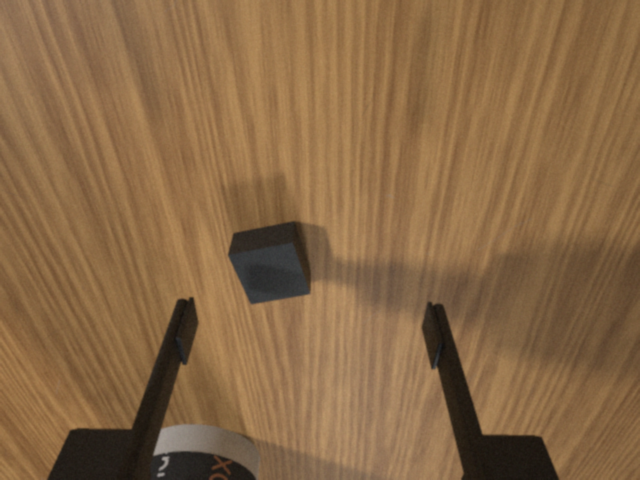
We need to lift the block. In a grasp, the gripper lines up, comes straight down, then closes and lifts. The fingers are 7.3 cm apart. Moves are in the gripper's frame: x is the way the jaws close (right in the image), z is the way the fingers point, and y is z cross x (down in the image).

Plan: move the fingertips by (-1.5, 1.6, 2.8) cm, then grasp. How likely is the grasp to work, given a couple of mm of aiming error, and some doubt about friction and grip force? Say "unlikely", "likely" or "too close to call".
likely

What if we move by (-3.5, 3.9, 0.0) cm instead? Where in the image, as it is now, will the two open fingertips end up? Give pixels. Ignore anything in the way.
(116, 381) and (313, 385)

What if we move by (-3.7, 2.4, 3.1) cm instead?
(131, 293) and (311, 297)

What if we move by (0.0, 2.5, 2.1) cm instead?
(216, 316) and (403, 320)
